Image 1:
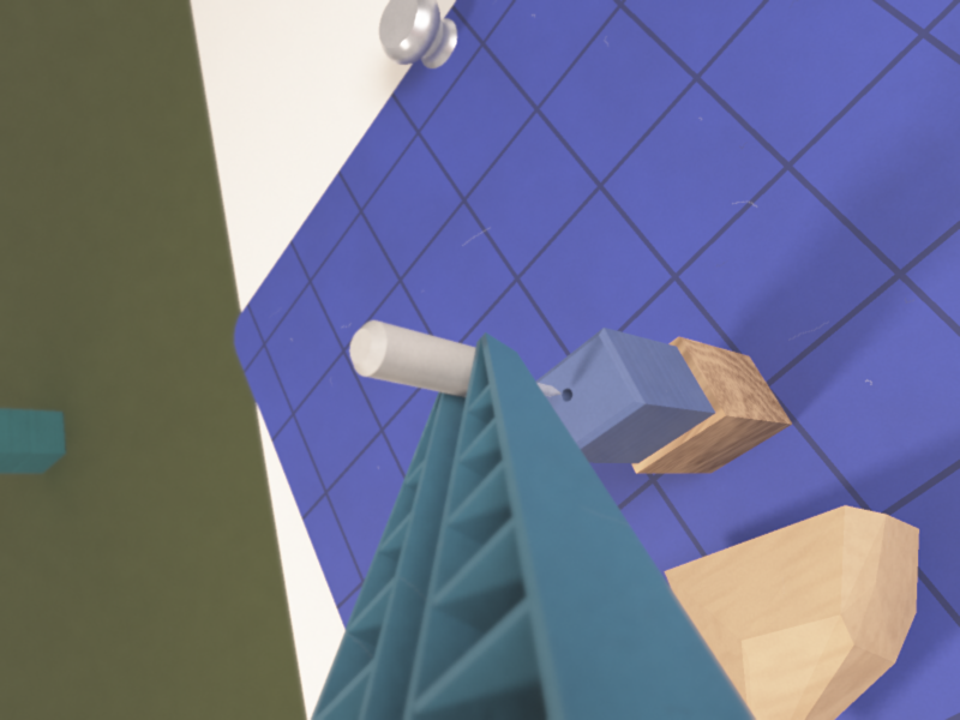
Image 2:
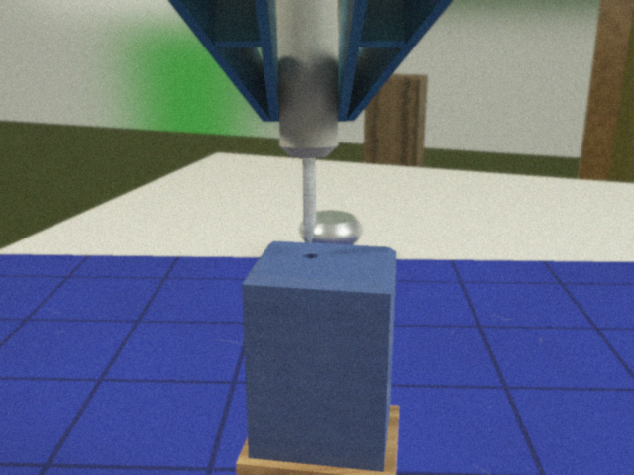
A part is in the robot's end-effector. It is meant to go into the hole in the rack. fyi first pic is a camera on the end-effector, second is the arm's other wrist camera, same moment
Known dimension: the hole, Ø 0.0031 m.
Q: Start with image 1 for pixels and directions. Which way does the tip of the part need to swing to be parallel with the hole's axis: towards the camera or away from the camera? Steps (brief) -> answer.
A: Tip at [560, 393]
50 mm back along its center line: [394, 354]
If it were straight, that would be at [407, 373]
The difference has a component of 15.9 px away from the camera
At about 3.56 px/mm, that's 15.9 / 3.56 = 4.5 mm
Its back end leans asin(4.5 / 50) = 5° that way, so its tip points towards the camera
So: Away
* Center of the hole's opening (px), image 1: [566, 394]
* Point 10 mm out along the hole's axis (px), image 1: [541, 391]
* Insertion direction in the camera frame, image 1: [0.66, 0.11, 0.75]
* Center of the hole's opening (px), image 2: [310, 255]
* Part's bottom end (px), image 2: [310, 243]
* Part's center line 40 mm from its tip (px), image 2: [307, 23]
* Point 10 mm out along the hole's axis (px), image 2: [310, 204]
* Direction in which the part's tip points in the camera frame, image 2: [0.01, 0.97, 0.22]
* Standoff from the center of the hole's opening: 2.3 mm
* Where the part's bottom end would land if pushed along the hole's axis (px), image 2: [310, 254]
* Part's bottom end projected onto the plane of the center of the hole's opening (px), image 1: [566, 394]

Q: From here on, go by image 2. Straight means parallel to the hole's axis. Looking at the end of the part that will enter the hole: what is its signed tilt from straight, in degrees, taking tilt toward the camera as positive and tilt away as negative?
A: 6°
